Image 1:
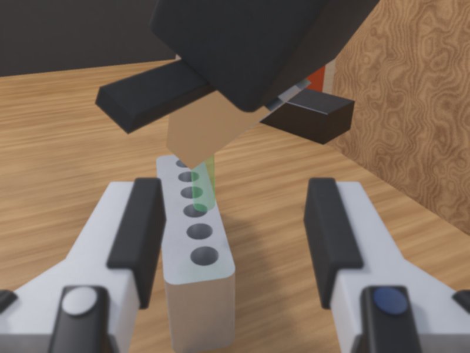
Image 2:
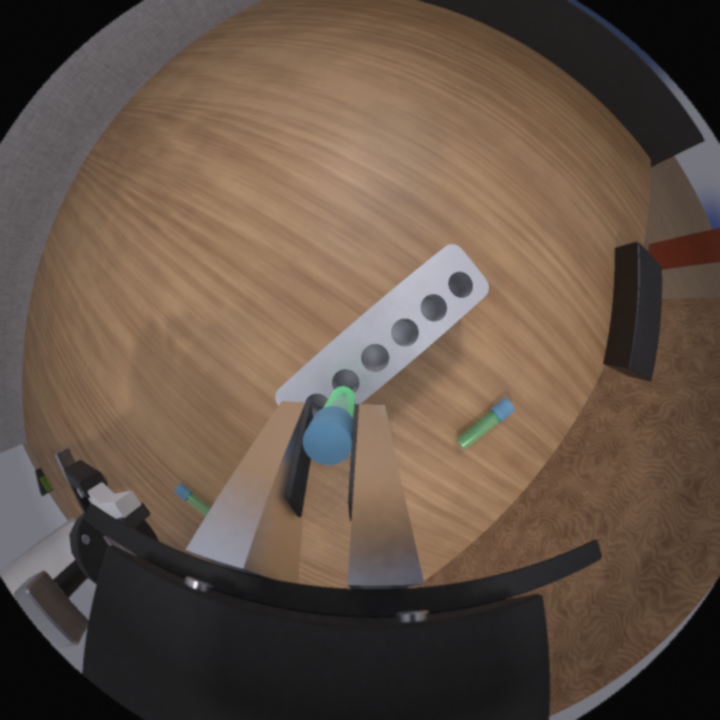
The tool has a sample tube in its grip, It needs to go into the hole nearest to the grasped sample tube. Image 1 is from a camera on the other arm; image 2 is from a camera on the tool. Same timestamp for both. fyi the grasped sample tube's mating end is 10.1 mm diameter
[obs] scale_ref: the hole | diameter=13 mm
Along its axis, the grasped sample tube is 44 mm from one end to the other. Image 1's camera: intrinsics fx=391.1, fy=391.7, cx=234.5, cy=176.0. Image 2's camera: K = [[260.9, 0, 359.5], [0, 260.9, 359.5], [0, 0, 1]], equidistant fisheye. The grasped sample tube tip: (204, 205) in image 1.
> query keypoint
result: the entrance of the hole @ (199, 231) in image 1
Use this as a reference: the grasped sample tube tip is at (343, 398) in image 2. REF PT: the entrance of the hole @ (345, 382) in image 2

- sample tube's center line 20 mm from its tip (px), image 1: (202, 168)
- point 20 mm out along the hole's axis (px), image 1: (198, 196)
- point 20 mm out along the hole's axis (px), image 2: (341, 393)
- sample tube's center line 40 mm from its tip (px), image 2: (329, 437)
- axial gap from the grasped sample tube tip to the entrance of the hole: 16 mm
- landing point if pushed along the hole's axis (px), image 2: (346, 389)
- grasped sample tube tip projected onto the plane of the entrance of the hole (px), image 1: (205, 232)
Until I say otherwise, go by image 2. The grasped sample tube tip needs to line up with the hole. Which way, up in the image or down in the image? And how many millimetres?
up, 3 mm
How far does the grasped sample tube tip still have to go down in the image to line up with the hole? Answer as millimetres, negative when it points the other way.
-3
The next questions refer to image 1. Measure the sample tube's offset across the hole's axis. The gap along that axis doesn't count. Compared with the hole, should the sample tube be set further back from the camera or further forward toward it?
Further back
